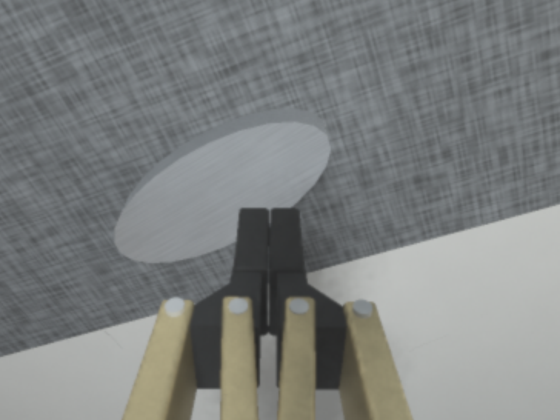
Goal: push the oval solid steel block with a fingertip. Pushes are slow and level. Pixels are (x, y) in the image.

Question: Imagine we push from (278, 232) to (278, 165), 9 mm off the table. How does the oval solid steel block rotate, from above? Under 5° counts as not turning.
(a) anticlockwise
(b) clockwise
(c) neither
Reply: a
